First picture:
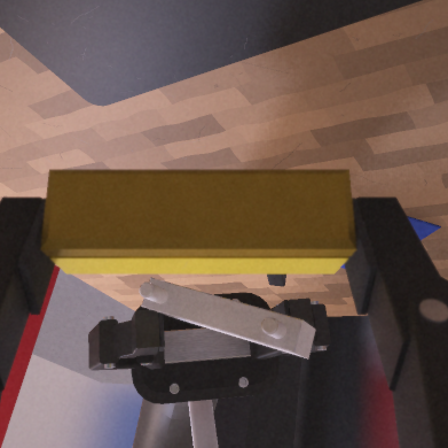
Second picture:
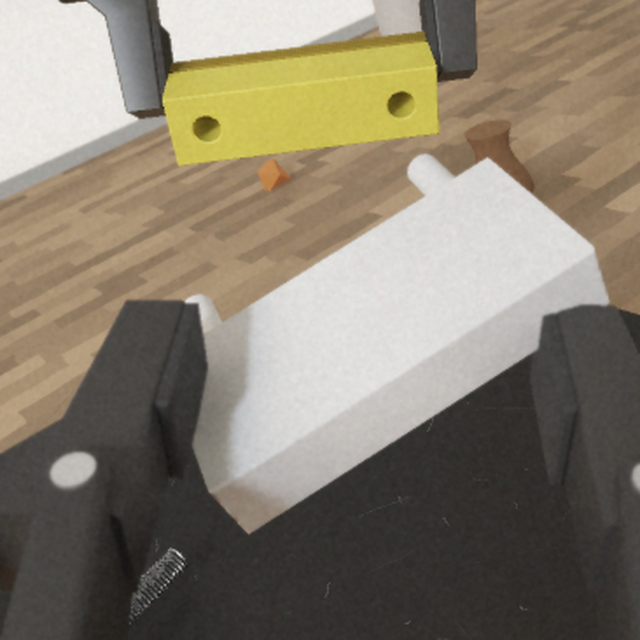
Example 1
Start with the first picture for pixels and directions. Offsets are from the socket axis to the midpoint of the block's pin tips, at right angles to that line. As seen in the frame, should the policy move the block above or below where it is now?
Above

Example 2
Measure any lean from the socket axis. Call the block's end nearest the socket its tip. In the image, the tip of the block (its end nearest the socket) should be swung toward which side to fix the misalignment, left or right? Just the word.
right

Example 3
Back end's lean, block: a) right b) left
a

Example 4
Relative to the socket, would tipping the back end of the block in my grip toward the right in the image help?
No
